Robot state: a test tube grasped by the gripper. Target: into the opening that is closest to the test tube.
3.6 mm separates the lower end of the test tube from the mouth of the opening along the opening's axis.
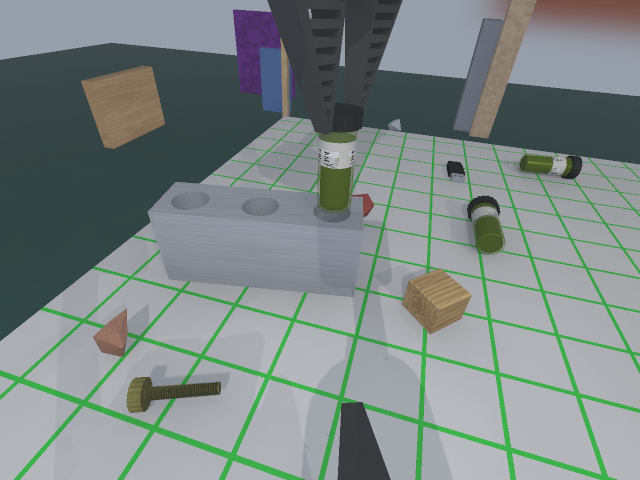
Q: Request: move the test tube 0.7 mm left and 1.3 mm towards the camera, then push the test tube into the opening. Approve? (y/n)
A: No. Swing the test tube's back end 3° towards the camera, pivoting on its tip. Then make that move, and push it straight in.

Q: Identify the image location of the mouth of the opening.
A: x=331, y=212

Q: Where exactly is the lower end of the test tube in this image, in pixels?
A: x=333, y=205

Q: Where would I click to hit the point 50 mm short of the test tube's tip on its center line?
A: x=338, y=115

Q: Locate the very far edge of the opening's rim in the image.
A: x=332, y=202

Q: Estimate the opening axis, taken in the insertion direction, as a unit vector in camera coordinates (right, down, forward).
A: [-0.04, 0.80, 0.60]

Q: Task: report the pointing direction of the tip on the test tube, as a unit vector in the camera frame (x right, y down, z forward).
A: [-0.03, 0.83, 0.55]

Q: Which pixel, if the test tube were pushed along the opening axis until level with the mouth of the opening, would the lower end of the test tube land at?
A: x=333, y=211

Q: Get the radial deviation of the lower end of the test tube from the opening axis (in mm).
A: 1.5 mm
